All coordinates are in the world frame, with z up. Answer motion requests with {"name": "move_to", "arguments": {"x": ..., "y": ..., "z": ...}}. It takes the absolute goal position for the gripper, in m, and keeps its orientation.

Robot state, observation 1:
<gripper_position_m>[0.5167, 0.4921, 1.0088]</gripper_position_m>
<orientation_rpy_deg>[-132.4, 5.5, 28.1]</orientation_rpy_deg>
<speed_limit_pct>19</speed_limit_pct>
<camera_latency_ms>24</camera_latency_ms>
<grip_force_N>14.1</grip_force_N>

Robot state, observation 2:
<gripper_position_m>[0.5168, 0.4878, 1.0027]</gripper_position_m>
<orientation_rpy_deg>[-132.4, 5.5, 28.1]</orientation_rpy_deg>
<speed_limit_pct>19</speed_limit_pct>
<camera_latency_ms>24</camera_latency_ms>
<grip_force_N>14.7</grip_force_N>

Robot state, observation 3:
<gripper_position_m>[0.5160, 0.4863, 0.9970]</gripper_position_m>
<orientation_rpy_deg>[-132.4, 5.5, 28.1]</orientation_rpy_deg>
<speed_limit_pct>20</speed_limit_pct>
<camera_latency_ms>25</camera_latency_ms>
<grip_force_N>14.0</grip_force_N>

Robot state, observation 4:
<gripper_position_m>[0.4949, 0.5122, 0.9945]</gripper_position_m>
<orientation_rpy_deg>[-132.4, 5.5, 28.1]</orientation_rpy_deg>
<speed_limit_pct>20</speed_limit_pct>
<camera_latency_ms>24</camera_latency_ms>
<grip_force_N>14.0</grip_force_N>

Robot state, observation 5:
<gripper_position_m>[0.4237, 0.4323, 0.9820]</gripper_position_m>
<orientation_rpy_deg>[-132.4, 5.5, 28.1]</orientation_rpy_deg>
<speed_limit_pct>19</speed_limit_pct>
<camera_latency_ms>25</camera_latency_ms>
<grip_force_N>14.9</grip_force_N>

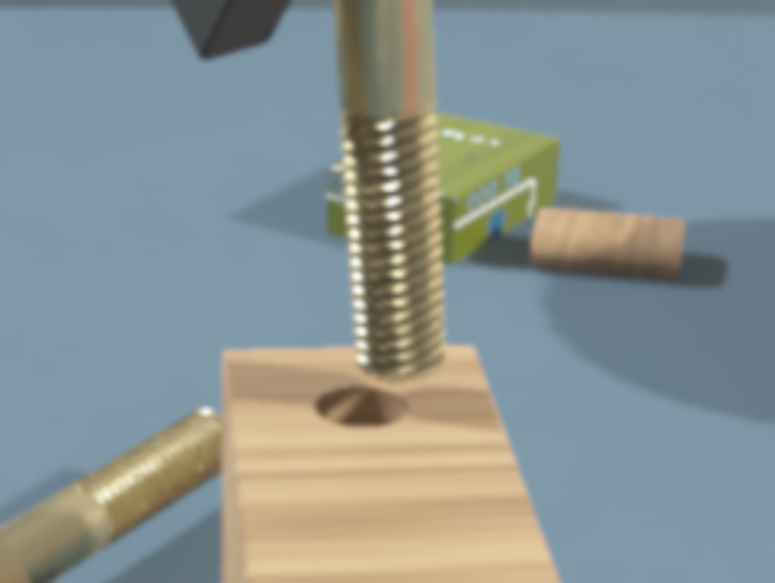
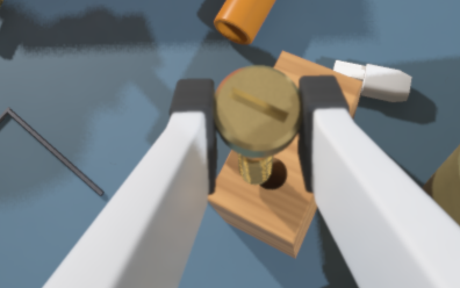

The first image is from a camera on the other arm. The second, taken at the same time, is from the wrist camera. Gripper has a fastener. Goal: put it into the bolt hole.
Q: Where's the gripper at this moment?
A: [0.4237, 0.4323, 0.9820]

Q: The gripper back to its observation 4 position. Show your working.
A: Now at [0.4237, 0.4323, 0.9820]
Move by [0.0712, 0.0799, 0.0125]
x: 0.4237 + 0.0712 = 0.4949
y: 0.4323 + 0.0799 = 0.5122
z: 0.9820 + 0.0125 = 0.9945
Answer: {"name": "move_to", "arguments": {"x": 0.4949, "y": 0.5122, "z": 0.9945}}
